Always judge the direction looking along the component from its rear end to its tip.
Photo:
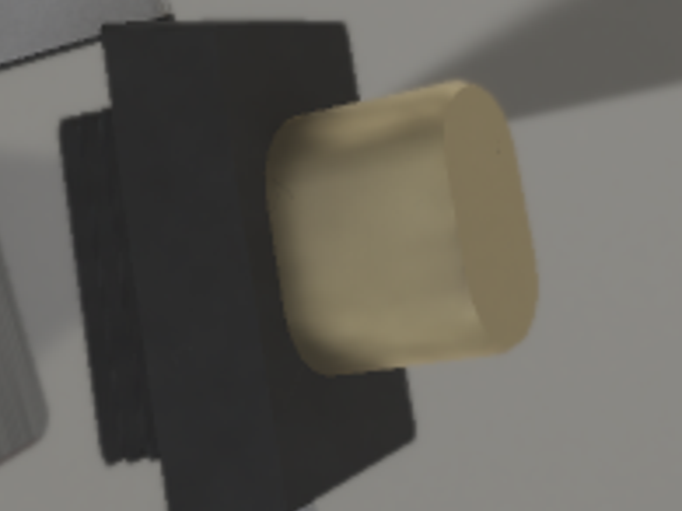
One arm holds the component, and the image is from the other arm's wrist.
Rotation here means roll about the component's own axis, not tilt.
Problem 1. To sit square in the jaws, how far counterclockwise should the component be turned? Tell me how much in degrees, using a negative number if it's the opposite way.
-10
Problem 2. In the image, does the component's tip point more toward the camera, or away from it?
toward
